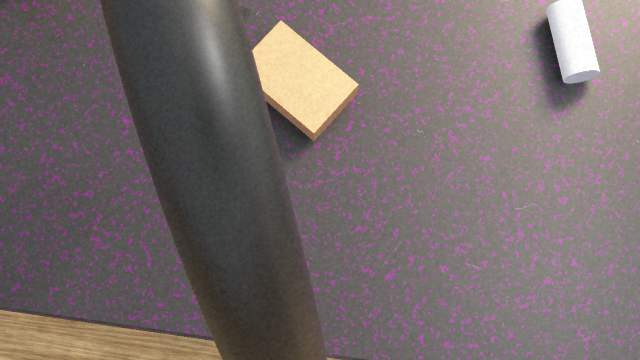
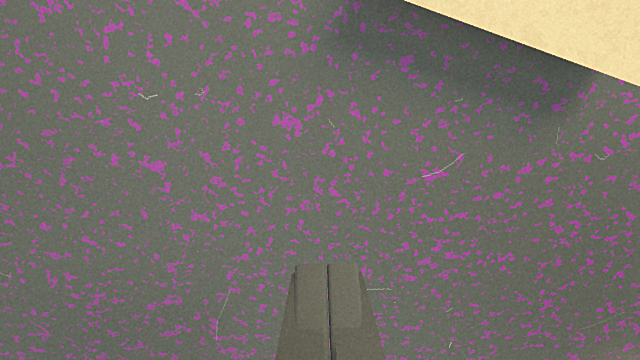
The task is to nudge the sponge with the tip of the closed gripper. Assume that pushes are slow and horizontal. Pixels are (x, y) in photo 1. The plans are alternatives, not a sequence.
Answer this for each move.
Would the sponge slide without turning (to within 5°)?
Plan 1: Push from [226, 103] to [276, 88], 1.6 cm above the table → Yes
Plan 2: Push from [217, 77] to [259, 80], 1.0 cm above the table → No
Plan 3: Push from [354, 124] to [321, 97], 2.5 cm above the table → Yes
